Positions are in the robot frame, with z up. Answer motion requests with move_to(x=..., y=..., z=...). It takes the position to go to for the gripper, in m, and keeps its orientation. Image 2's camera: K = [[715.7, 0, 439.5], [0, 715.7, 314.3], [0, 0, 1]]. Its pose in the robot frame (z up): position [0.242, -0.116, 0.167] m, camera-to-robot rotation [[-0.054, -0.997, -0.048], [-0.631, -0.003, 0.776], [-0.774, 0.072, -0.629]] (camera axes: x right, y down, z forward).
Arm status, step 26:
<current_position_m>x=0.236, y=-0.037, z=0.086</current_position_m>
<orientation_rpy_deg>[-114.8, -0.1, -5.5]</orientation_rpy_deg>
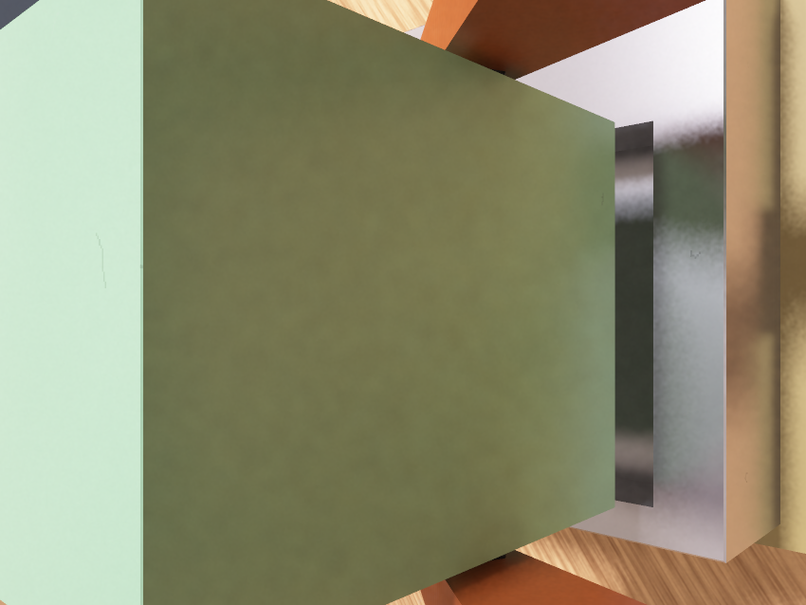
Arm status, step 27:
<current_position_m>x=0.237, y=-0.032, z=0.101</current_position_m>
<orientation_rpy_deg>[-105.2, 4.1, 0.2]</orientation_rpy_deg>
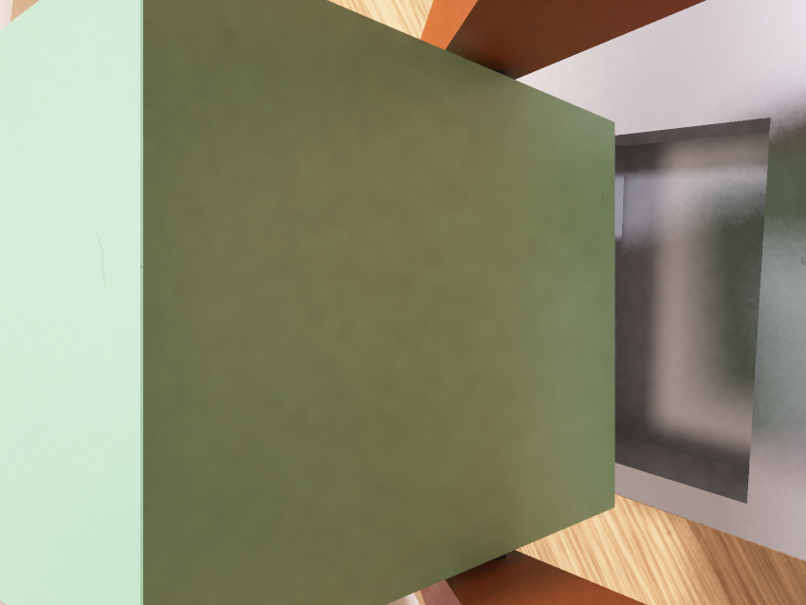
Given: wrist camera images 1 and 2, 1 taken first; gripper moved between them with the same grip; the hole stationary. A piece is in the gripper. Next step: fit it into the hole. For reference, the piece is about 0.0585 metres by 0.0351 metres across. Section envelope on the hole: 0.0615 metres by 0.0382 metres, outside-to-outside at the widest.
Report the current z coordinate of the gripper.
0.101 m

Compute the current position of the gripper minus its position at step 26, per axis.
x=0.001, y=0.005, z=0.015

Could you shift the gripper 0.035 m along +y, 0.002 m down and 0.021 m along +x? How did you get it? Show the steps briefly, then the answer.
Now at x=0.237, y=-0.032, z=0.101
Move by x=0.021, y=0.035, z=-0.002
x: 0.237 + 0.021 = 0.258
y: -0.032 + 0.035 = 0.003
z: 0.101 - 0.002 = 0.099
Final answer: move_to(x=0.258, y=0.003, z=0.099)

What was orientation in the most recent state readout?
[-105.2, 4.1, 0.2]
